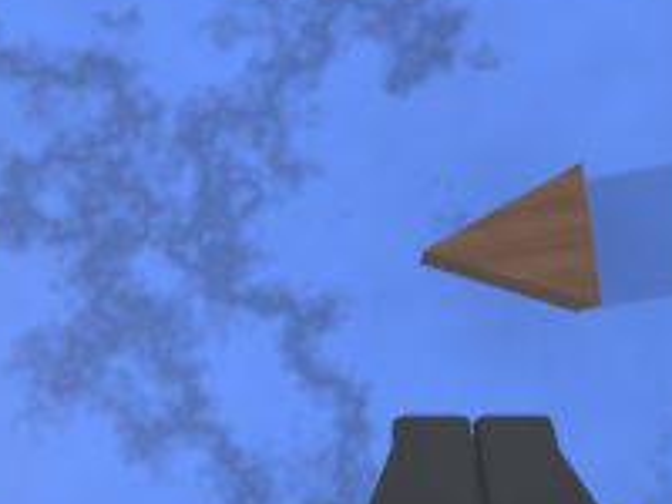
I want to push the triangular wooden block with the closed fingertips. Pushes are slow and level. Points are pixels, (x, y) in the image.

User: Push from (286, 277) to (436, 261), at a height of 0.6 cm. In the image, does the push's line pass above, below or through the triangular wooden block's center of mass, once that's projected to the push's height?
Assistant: Through it

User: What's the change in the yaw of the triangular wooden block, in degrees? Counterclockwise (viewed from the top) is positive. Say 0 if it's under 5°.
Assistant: 0
